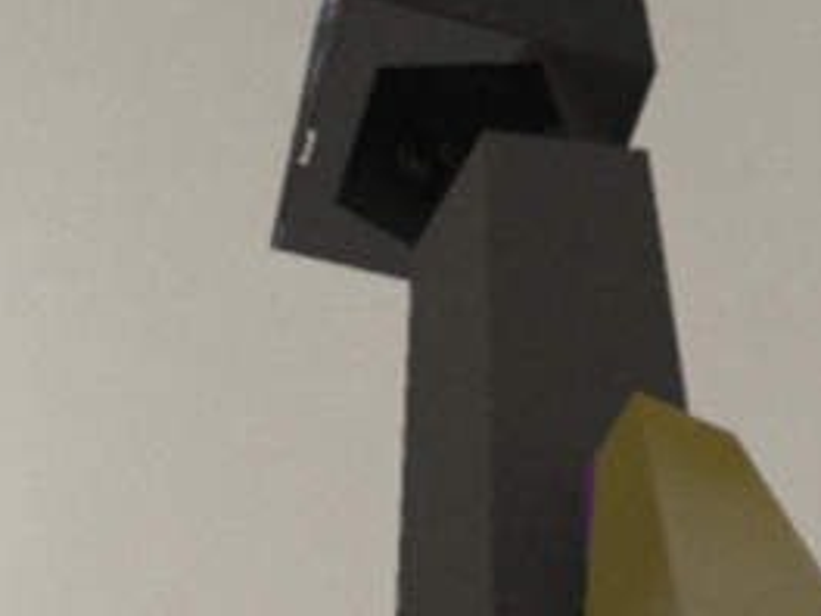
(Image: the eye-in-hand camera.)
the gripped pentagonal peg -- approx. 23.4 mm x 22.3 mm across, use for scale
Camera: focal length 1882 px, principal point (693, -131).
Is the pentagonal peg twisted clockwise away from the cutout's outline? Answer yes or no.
Yes

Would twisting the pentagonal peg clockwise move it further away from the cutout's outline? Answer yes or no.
Yes

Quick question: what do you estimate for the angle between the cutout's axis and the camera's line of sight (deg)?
29

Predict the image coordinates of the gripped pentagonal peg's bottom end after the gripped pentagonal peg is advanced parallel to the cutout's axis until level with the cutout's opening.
(545, 186)

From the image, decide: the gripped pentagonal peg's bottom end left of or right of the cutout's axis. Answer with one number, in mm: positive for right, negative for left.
8

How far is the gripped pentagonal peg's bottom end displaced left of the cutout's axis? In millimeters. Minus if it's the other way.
-8

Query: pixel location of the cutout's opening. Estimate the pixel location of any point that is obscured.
(462, 161)

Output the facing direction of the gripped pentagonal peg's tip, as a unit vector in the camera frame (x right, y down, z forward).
[-0.11, -0.43, 0.90]

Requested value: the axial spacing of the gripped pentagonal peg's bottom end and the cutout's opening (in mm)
8

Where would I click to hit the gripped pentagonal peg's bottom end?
(548, 233)

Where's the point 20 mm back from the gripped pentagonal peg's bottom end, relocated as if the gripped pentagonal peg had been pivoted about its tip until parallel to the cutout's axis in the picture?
(555, 366)

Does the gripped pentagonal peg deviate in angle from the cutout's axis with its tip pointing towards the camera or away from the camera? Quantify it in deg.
5° towards

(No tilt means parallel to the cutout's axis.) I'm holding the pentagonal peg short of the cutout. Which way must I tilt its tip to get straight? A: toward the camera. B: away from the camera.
B

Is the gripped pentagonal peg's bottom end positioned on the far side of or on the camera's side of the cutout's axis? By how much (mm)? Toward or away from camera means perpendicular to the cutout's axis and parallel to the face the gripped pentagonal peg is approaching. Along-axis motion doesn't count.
3 mm to the far side

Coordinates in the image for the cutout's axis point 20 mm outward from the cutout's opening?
(458, 281)

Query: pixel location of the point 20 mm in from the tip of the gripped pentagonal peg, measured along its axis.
(558, 385)

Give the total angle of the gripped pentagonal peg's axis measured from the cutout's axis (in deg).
5
